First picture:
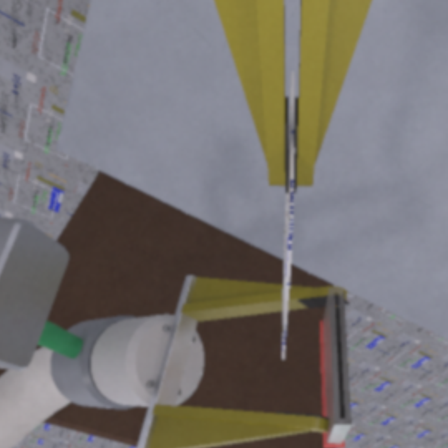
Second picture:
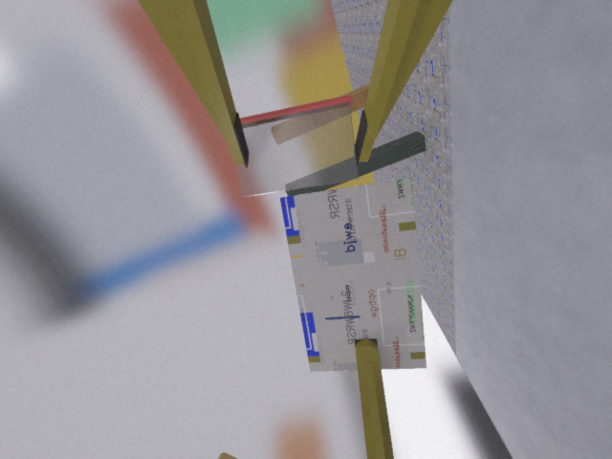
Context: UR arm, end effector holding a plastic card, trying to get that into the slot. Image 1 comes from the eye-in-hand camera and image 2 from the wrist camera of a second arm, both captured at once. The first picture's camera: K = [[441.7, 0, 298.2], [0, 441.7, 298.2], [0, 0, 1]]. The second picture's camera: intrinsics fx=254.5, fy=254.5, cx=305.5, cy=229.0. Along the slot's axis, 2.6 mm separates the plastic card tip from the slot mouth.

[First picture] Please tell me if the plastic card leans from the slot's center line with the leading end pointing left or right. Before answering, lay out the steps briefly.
Leading end at [284, 299]
50 mm back along its center line: [287, 225]
If it were straight, that would be at [283, 225]
The difference has a component of 4.6 px right
At about 3.06 px/mm, that's 4.6 / 3.06 = 1.5 mm
Its rear end leans asin(1.5 / 50) = 2° that way, so its leading end points left
=> Left

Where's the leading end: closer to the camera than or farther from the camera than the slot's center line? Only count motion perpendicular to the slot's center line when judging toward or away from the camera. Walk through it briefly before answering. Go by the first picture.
The first picture: leading end at [284, 299], slot at [339, 350]
The second picture: leading end at [342, 188], slot at [299, 188]
Let g be the gap along the axis, d the offset away from the first picture's camera, and s the offset to the right in the first picture
s ≈ -25.2 mm
In the first picture it looks 14.4 mm out along the axis: 0.39 g + 0.9 d + 0.16 s = 14.4
In the second picture it looks 2.4 mm out along the axis: 1.0 g + 0.01 s = 2.4
Solving: g = 2.7 mm, d = 19.3 mm
=> Farther

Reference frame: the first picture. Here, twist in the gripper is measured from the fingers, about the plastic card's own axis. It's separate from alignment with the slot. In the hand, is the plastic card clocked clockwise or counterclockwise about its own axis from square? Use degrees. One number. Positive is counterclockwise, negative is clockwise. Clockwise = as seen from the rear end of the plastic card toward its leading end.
0
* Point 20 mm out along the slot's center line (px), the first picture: [345, 329]
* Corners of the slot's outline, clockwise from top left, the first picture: [334, 292], [338, 292], [345, 417], [340, 417]
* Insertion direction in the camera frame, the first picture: [-0.02, 0.48, 0.87]
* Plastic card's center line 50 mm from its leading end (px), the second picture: [357, 299]
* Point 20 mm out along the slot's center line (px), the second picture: [305, 226]
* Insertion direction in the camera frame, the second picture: [-0.15, -0.98, -0.15]
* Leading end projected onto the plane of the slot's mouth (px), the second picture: [342, 181]
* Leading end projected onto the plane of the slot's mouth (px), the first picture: [284, 302]
